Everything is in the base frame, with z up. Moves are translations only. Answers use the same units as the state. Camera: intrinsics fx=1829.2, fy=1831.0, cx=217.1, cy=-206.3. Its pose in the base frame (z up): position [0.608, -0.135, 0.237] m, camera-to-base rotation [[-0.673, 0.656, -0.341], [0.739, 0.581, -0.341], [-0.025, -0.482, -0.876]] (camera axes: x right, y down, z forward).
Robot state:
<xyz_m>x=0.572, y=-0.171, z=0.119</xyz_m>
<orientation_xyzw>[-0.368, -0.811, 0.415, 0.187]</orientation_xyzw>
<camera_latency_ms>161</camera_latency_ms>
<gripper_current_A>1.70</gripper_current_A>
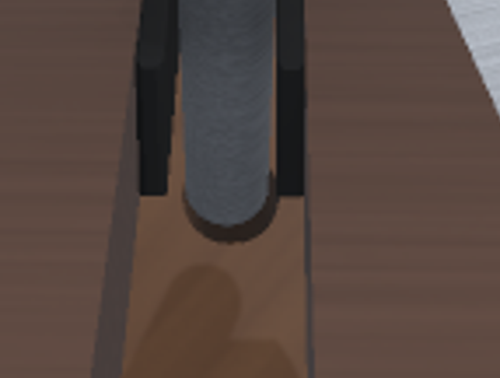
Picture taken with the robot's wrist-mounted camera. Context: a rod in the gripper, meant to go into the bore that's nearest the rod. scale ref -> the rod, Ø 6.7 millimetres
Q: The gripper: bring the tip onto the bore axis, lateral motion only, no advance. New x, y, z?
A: x=0.569, y=-0.173, z=0.119
